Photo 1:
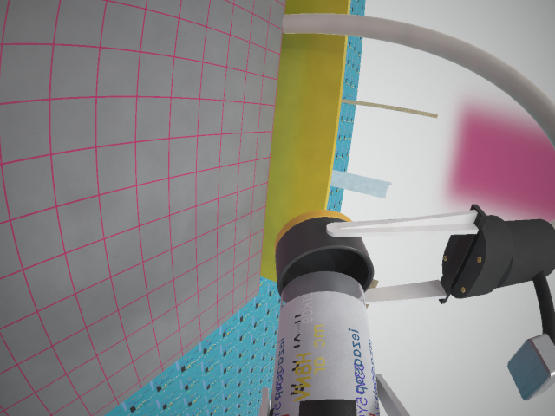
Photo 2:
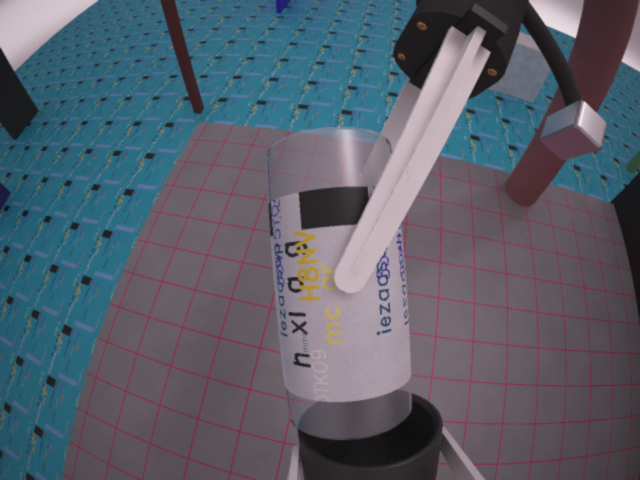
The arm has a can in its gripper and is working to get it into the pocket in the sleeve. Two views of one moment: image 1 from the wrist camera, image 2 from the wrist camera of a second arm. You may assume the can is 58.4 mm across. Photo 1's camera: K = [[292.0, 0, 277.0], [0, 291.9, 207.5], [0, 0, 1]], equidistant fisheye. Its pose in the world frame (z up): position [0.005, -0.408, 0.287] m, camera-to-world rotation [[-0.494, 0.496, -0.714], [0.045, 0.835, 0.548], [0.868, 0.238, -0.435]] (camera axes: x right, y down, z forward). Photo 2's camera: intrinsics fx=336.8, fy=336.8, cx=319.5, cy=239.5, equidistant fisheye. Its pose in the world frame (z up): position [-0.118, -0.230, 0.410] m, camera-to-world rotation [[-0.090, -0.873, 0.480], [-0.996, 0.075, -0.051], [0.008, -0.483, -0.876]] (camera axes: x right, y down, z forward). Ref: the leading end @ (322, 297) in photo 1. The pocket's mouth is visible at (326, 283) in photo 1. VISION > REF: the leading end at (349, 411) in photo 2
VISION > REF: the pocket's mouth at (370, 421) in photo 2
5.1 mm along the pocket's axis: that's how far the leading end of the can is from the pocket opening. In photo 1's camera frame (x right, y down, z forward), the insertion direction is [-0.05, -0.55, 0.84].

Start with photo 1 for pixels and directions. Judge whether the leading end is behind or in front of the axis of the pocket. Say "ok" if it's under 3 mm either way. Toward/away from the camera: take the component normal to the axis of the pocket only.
behind
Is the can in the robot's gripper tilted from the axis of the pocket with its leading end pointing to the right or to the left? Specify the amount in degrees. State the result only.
8 degrees right
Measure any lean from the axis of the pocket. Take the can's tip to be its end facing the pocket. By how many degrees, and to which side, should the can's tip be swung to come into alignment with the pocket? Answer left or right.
8 degrees, left
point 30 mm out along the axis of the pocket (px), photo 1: (334, 318)
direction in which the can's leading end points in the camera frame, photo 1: [0.08, -0.55, 0.83]
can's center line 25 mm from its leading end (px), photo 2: (346, 363)
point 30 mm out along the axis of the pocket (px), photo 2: (368, 367)
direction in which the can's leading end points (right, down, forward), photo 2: [0.08, 0.99, -0.06]
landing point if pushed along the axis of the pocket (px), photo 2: (350, 420)
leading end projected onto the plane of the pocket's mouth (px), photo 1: (321, 292)
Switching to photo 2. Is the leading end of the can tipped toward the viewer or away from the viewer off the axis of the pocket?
toward
